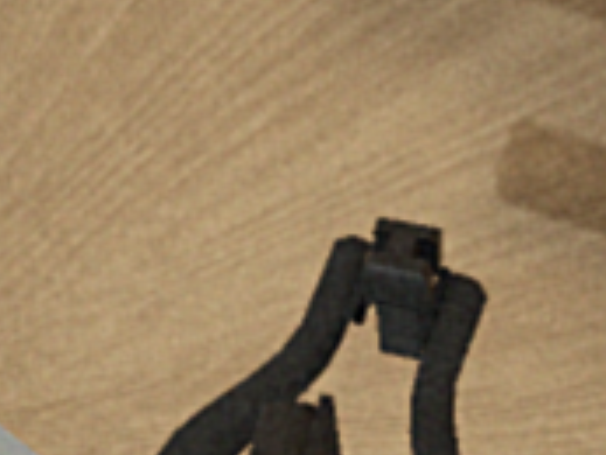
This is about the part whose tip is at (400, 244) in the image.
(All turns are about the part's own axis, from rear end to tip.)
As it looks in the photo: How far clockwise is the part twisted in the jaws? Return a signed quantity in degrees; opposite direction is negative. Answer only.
-9
